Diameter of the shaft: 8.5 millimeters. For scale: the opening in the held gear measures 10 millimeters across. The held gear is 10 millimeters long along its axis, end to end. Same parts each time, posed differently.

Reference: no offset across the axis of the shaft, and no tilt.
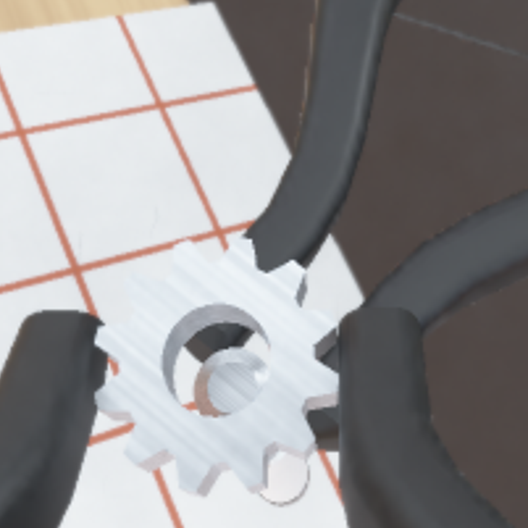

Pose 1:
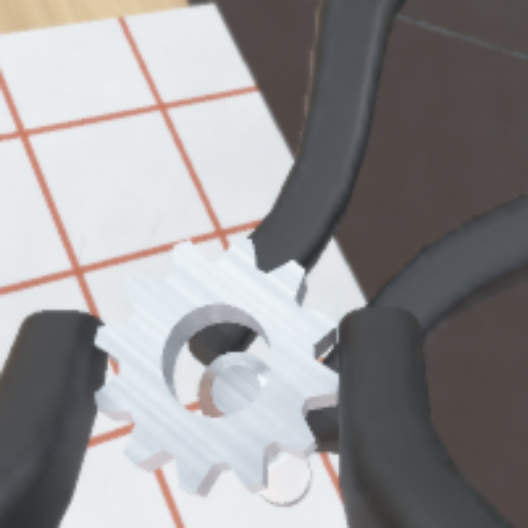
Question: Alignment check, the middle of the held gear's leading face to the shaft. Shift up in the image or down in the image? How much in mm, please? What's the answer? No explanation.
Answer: 0.2 mm down

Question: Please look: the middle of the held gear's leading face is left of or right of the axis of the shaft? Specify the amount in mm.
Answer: 0.3 mm left

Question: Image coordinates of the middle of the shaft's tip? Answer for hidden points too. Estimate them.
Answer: (236, 390)

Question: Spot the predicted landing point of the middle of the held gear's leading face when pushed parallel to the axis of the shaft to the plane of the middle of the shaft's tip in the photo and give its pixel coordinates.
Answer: (233, 389)

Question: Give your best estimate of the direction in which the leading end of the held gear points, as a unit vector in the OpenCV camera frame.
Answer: [-0.01, 0.42, 0.91]

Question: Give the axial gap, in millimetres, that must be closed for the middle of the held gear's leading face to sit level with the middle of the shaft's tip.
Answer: Hard to tell when looking along the axis: roughly 0 to 14 mm. A side view would settle it.

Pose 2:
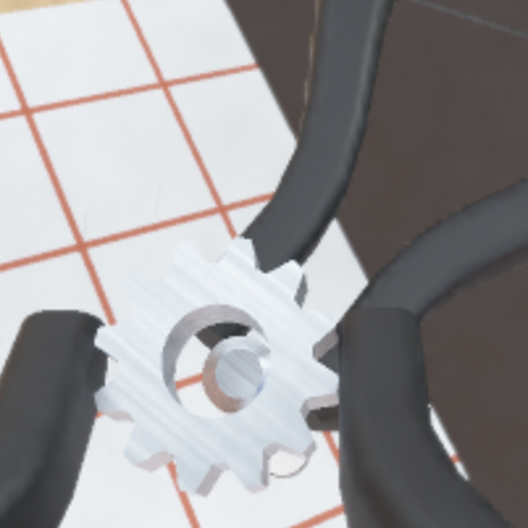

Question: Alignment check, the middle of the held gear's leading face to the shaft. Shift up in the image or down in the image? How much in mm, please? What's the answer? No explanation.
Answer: 2.0 mm up

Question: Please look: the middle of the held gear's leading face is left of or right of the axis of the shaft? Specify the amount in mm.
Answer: 0.0 mm

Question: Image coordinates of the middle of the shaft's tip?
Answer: (238, 373)

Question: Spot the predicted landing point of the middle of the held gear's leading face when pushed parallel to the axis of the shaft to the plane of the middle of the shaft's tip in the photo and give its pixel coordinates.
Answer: (238, 392)

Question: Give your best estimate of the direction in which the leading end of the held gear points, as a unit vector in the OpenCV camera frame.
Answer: [0.01, 0.41, 0.91]

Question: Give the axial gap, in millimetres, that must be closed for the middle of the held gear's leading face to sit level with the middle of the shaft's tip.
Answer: Hard to tell when looking along the axis: roughly 4 to 21 mm. A side view would settle it.

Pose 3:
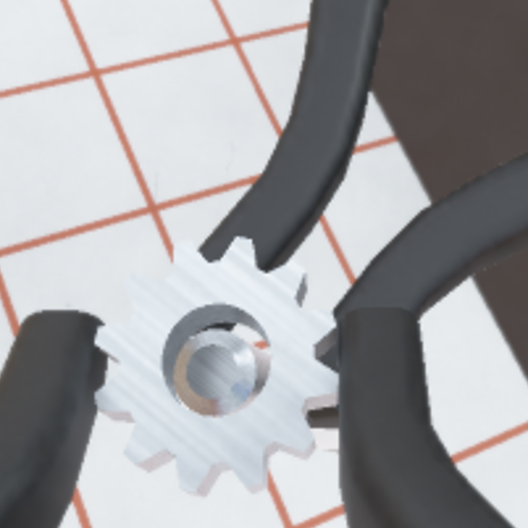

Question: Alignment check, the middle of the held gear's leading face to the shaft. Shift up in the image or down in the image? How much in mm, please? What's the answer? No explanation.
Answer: 0.5 mm up

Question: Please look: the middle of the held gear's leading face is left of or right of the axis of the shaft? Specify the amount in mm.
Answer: 1.9 mm right

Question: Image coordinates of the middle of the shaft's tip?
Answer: (211, 371)

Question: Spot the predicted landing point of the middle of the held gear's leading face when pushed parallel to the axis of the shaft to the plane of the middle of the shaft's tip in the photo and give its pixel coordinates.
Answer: (229, 376)

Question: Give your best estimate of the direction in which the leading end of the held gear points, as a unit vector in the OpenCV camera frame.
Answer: [-0.01, 0.42, 0.91]

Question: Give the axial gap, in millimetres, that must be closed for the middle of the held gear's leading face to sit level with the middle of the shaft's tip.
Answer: Hard to tell when looking along the axis: roughly 0 to 6 mm. A side view would settle it.

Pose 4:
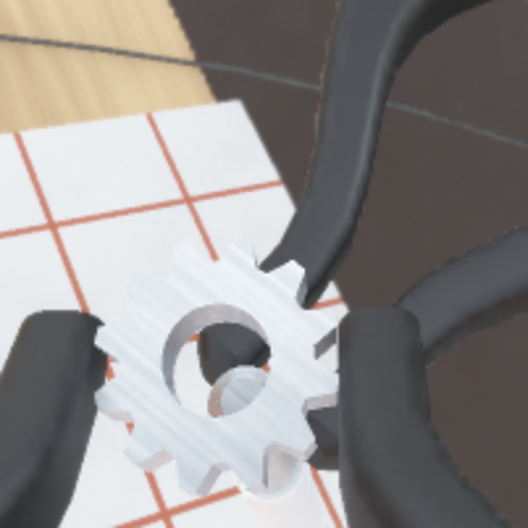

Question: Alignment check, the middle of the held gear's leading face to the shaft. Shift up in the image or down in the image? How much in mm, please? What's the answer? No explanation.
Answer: 2.2 mm up

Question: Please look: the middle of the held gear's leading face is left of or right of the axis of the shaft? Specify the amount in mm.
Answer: 0.3 mm right

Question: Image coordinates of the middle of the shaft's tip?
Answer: (243, 400)

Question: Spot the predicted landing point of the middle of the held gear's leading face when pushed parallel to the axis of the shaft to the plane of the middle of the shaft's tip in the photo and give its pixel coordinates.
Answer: (245, 420)

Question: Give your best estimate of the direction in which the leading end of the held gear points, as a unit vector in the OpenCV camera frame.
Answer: [-0.01, 0.42, 0.91]

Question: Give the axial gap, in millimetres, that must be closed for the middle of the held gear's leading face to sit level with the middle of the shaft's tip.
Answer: Hard to tell when looking along the axis: roughly 9 to 26 mm. A side view would settle it.

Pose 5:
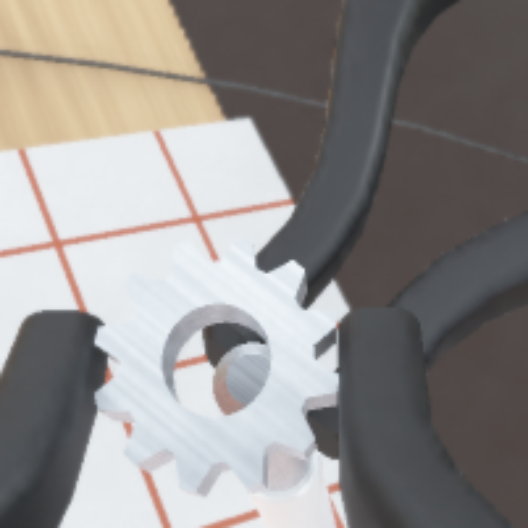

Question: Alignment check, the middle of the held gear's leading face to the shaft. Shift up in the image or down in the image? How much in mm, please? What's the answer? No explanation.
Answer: 2.2 mm up

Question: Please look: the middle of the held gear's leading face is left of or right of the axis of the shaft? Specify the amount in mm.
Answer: 1.5 mm left

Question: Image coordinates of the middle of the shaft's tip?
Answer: (250, 378)

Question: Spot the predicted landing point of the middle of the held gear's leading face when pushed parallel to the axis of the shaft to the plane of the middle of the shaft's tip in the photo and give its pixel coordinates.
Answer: (235, 400)

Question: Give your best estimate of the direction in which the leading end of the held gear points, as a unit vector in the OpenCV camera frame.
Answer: [-0.01, 0.42, 0.91]

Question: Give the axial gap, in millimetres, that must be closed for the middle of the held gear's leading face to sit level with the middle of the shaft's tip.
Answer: 10.4 mm

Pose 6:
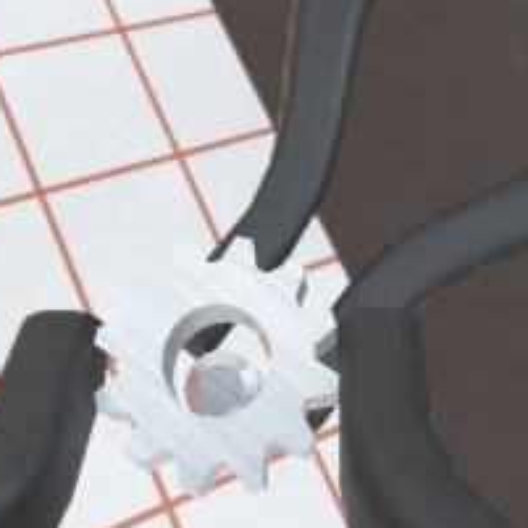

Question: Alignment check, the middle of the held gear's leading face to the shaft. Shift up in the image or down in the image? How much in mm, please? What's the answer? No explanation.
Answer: 0.5 mm down

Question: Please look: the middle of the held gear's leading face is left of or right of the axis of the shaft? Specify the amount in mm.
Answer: 1.2 mm right

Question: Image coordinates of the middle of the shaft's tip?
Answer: (220, 387)

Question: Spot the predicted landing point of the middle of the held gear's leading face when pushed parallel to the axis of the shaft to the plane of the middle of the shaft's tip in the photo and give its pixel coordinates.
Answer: (232, 383)

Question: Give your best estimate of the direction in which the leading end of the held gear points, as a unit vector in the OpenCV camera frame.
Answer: [-0.01, 0.42, 0.91]

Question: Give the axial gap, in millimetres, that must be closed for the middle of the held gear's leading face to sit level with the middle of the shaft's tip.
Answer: Hard to tell when looking along the axis: roughly 9 to 26 mm. A side view would settle it.

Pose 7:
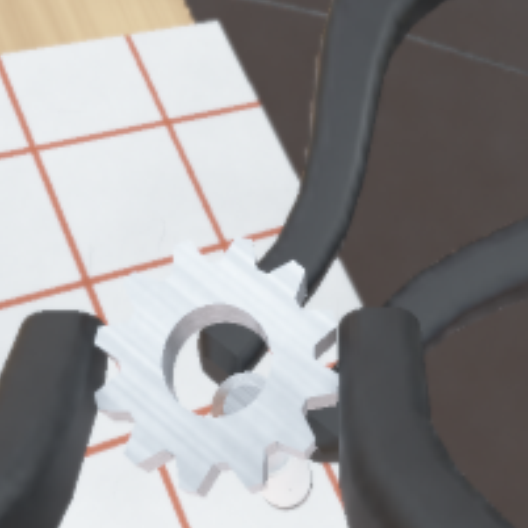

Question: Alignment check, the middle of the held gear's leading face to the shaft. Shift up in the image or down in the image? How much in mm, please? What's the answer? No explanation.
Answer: 0.0 mm

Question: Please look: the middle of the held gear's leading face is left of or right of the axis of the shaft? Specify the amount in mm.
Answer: 0.3 mm left

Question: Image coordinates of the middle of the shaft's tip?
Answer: (245, 407)

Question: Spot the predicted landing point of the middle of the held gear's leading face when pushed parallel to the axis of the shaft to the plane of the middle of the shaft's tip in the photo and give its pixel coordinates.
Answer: (243, 407)

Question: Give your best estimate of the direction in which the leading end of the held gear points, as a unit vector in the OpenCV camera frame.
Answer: [-0.01, 0.42, 0.91]

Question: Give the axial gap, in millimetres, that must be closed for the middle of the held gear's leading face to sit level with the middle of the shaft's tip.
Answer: Hard to tell when looking along the axis: roughly 15 to 32 mm. A side view would settle it.
